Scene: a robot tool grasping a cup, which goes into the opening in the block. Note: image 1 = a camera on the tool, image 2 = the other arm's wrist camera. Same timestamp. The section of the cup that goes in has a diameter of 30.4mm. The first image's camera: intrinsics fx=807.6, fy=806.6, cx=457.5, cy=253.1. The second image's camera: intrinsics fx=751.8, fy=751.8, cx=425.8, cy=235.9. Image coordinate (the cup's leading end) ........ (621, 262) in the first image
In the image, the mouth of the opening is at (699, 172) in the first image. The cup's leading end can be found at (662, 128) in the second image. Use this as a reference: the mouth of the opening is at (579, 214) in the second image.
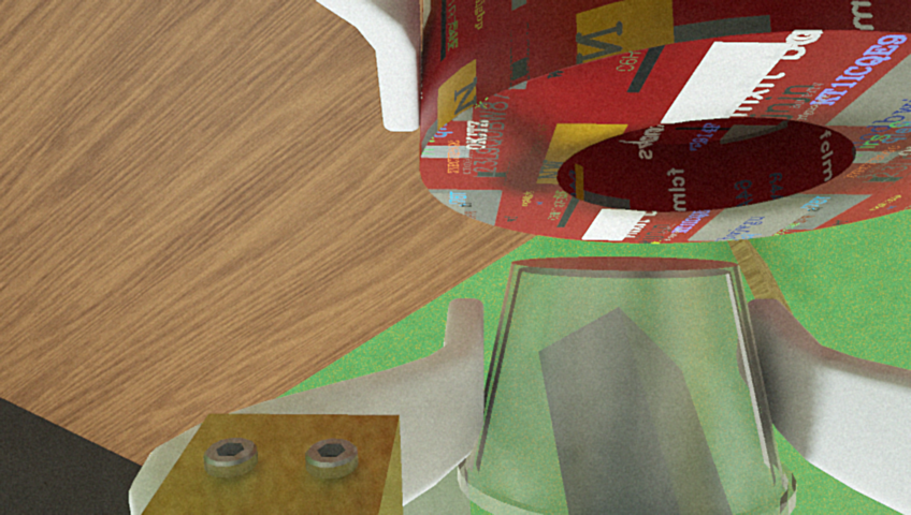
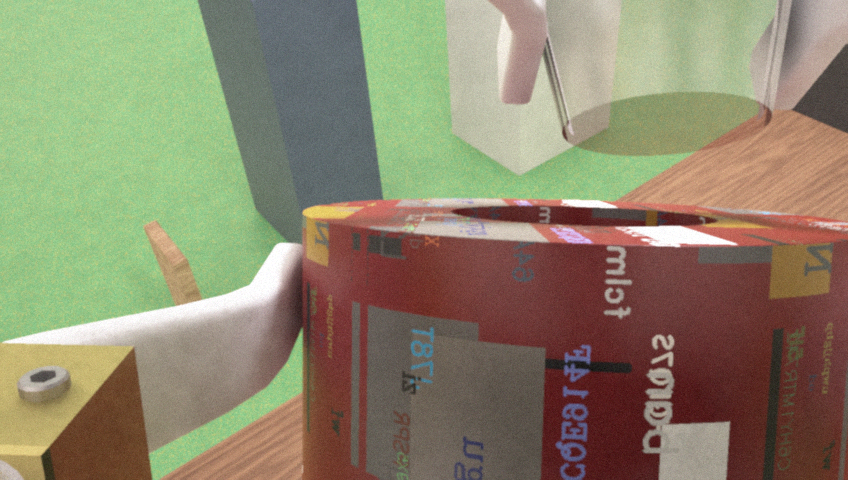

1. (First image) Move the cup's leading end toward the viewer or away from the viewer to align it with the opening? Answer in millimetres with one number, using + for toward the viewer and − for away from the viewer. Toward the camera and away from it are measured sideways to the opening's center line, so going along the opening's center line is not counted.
-4

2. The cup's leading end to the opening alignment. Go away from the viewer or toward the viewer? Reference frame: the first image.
away
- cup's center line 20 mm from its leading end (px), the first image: (620, 406)

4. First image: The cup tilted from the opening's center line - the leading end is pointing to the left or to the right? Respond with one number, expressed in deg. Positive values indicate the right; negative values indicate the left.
3

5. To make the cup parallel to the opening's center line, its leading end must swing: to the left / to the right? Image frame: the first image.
left
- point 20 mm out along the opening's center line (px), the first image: (707, 310)
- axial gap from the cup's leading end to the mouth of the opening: 14 mm
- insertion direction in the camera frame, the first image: [0.01, -0.97, 0.23]
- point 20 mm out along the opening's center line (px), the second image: (584, 84)
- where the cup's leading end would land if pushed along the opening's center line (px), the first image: (618, 168)

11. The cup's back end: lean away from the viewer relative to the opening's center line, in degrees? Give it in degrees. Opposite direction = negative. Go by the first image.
16

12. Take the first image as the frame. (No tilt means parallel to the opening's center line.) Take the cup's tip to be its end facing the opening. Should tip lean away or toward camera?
away
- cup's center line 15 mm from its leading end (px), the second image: (658, 35)
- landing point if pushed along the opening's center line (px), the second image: (658, 216)
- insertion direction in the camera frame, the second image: [-0.02, 0.99, 0.11]
